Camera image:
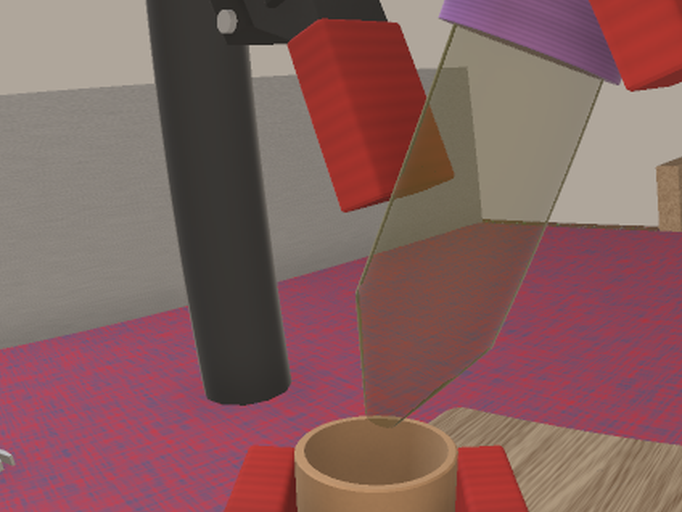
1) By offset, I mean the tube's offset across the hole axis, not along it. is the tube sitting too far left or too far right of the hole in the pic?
too far right
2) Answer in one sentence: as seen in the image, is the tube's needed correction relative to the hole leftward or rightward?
Its needed correction is leftward.
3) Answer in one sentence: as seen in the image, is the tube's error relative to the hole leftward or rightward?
Its error is rightward.
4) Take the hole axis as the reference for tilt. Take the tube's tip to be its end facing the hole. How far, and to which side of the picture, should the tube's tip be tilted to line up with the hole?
19° to the right
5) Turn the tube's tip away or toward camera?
toward
